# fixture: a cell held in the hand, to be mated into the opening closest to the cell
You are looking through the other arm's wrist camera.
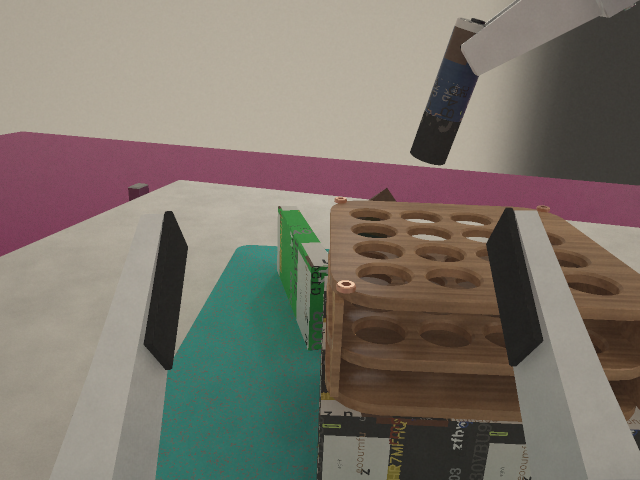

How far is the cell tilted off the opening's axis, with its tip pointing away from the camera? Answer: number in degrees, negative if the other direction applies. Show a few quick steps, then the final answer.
If it were straight, the cell would be seen about 80° from end-on
It's seen about 74° from end-on
Its back end leans 80 - 74 = 6° nearer to the camera, so its tip points further from the camera
So: 6
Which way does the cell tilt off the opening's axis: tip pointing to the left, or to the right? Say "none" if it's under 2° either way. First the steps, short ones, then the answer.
Tip at (427, 158)
50 mm back along its center line: (464, 56)
If it were straight, that would be at (438, 51)
The difference has a component of 26.3 px to the right
At about 2.22 px/mm, that's 26.3 / 2.22 = 11.8 mm
Its back end leans asin(11.8 / 50) = 14° that way, so its tip points to the left
So: Left
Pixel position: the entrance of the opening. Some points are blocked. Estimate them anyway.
(420, 216)
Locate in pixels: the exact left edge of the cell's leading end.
(409, 152)
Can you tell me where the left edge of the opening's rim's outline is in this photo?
(400, 214)
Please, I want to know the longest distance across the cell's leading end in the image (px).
37
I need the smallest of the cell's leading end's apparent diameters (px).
10
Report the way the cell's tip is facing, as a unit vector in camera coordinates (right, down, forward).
[-0.25, 0.85, 0.47]
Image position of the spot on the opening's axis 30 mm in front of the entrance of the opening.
(426, 158)
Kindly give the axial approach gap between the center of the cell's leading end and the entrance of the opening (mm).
29.1
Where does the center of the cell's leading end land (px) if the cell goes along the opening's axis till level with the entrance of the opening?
(421, 213)
